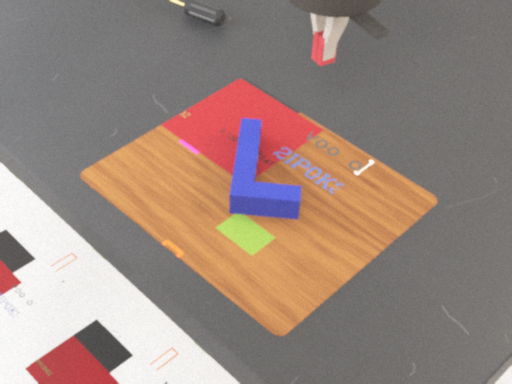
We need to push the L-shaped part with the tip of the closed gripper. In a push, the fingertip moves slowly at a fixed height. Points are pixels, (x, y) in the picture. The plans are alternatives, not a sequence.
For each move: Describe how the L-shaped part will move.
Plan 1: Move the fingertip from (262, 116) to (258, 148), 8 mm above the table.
It slides along with almost no turn.
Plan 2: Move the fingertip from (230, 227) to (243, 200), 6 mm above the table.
It slides along with almost no turn.
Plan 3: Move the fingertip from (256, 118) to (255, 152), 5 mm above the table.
It slides along with almost no turn.
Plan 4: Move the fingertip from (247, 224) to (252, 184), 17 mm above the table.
It slides along with almost no turn.
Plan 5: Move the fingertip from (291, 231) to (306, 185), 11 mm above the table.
It slides, and turns counterclockwise by about 35° (seen from above).
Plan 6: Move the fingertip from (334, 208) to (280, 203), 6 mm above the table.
It slides, and turns clockwise by about 15° (seen from above).
